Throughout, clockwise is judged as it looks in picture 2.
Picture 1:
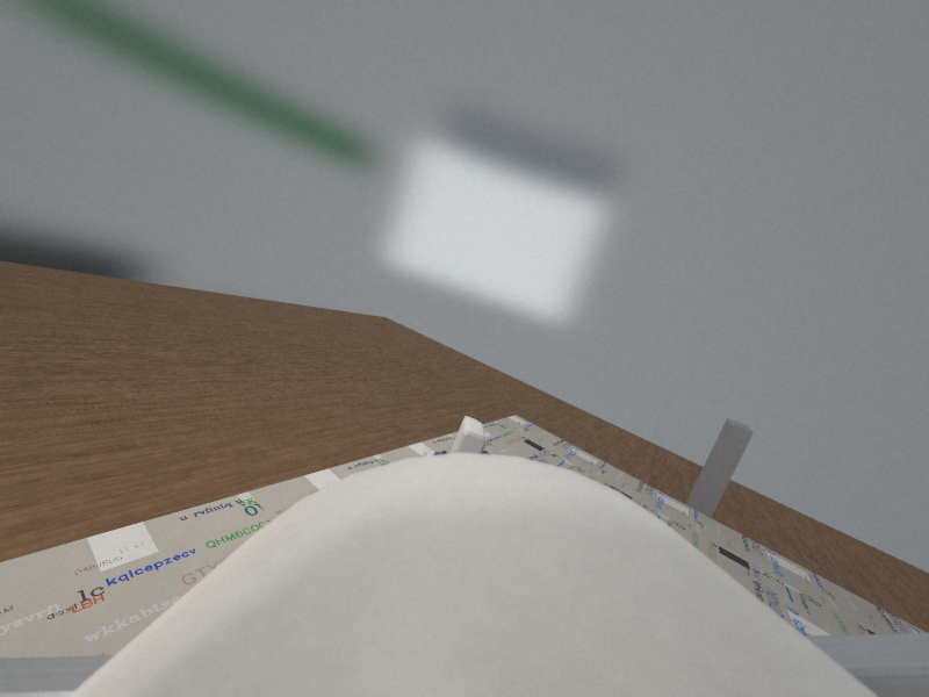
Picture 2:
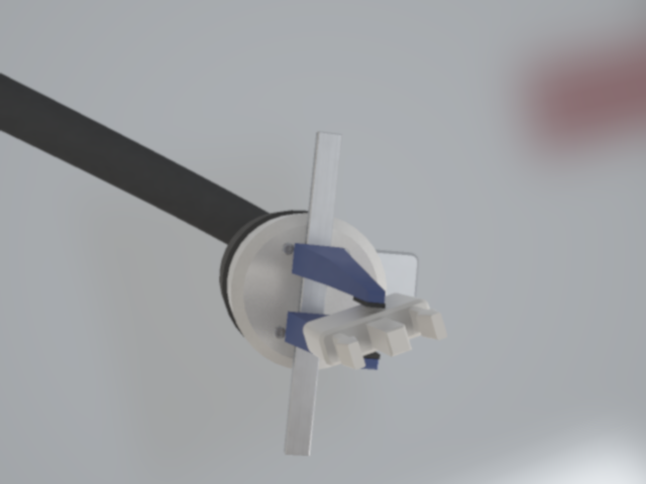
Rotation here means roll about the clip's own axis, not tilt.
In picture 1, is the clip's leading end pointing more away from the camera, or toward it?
away
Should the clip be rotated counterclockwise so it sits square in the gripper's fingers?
no
